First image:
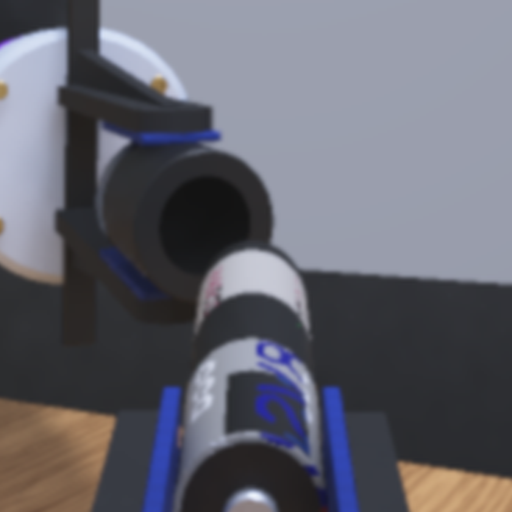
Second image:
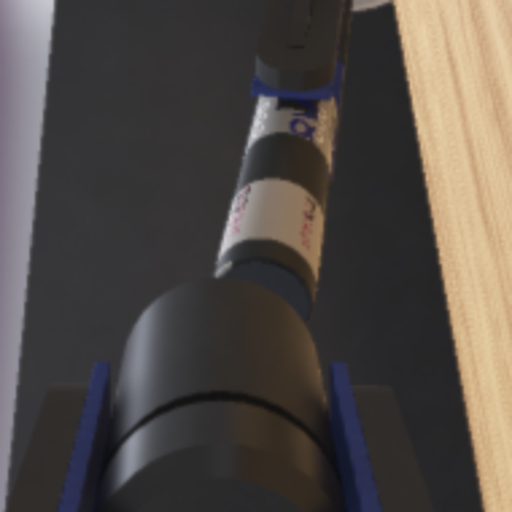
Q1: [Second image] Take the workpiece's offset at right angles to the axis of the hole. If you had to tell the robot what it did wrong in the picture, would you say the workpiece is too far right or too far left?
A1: I'd say it's too far right.
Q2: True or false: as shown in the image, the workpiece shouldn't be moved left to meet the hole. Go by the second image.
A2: False
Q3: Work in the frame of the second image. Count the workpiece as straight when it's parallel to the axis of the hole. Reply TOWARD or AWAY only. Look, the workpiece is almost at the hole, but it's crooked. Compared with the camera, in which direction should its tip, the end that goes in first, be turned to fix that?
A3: TOWARD
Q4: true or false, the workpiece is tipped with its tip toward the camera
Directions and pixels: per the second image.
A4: false
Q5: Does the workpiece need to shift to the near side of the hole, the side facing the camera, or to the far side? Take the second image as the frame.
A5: near
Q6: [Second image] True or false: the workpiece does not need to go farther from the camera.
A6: True
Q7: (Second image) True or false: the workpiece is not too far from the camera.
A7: False
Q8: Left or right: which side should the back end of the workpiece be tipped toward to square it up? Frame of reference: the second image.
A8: Left
